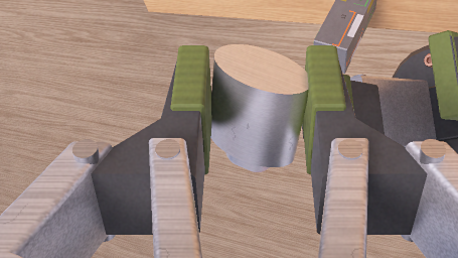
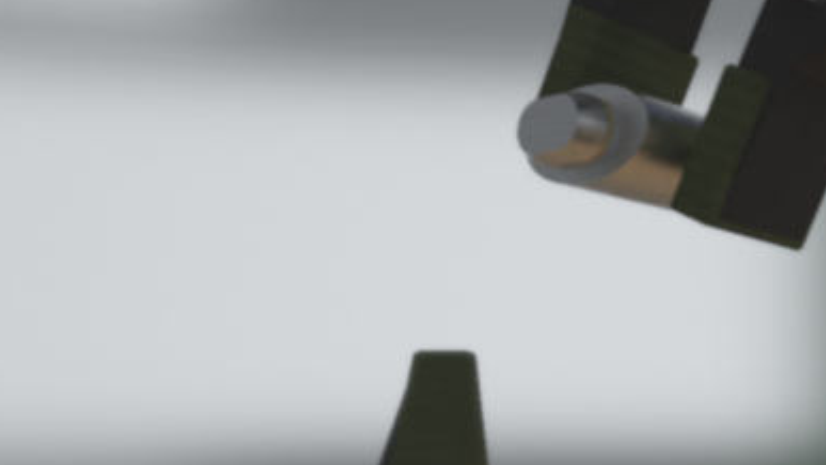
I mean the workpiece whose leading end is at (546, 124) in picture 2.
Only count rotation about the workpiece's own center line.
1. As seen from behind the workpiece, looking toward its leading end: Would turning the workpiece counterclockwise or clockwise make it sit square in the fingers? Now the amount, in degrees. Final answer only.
Counterclockwise, 24°
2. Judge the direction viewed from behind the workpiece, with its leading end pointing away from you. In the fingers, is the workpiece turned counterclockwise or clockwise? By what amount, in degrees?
Clockwise, 24°
